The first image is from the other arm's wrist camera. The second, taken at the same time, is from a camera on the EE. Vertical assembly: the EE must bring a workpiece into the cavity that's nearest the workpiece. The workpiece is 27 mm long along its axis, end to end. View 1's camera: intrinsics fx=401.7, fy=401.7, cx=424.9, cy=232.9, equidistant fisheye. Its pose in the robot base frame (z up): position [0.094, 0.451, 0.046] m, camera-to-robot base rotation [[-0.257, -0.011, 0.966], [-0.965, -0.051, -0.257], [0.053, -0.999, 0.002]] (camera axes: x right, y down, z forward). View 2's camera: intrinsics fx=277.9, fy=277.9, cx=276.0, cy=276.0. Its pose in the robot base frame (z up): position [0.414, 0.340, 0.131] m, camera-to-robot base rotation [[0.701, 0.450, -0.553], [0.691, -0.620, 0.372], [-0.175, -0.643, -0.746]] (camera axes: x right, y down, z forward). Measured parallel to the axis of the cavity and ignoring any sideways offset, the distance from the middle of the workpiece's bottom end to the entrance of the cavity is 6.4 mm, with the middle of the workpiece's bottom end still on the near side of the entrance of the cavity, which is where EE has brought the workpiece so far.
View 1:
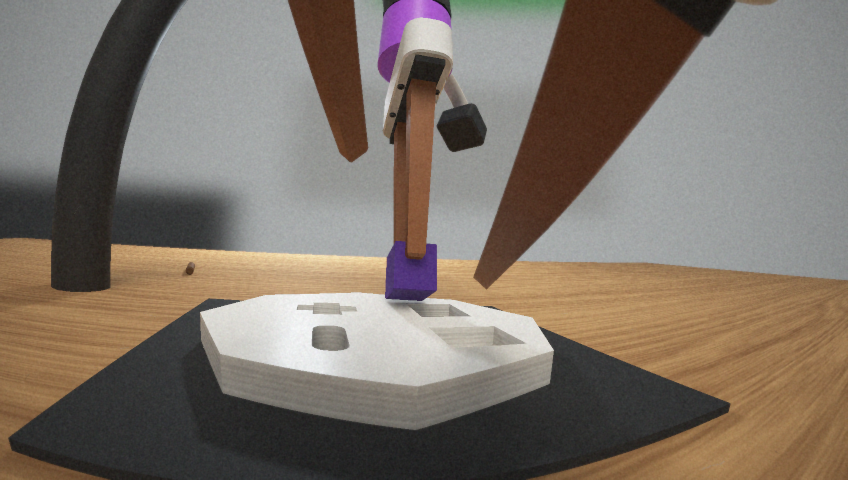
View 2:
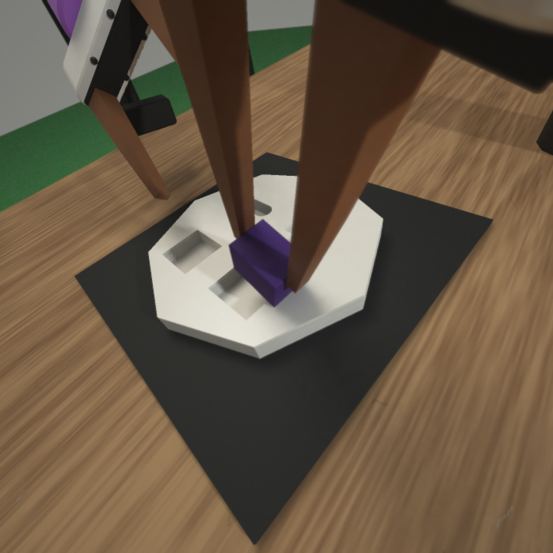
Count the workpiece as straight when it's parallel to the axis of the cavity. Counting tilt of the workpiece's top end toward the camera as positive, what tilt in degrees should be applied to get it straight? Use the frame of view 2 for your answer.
-18°

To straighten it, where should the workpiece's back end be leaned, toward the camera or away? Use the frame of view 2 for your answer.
It should be leaned away from the camera.

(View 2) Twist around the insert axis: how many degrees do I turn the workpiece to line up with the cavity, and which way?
2°, counterclockwise

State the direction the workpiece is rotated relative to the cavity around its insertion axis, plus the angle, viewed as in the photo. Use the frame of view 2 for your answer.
clockwise, 2°

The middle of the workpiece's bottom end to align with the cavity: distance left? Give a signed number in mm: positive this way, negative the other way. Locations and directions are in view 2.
17.1

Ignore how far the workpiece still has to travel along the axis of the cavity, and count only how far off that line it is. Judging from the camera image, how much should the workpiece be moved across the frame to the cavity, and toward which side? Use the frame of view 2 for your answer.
17.1 mm toward the left

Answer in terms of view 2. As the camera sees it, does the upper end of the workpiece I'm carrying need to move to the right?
No
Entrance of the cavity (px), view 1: (436, 309)
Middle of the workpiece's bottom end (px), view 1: (409, 295)
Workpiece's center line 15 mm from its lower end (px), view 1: (410, 270)
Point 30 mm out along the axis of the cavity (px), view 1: (439, 257)
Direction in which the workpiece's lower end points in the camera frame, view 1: [-0.01, 0.95, -0.33]
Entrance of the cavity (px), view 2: (243, 288)
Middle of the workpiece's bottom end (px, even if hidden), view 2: (268, 275)
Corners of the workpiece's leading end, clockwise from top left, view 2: (235, 269), (263, 246), (301, 281), (274, 306)
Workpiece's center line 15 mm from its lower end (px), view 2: (268, 263)
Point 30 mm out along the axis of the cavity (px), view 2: (228, 254)
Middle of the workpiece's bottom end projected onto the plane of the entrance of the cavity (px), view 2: (270, 281)
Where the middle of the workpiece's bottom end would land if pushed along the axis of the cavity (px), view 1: (408, 306)

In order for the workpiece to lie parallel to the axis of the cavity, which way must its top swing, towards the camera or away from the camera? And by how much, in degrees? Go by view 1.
19° towards
